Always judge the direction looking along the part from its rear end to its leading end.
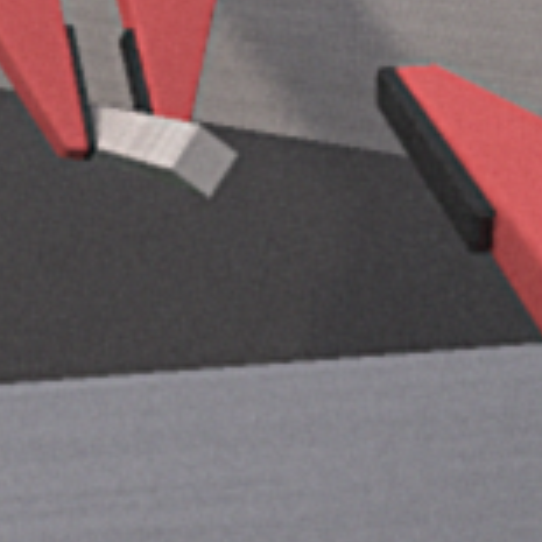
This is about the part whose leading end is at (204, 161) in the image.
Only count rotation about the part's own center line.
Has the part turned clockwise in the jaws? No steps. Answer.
No

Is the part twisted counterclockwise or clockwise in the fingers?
Counterclockwise
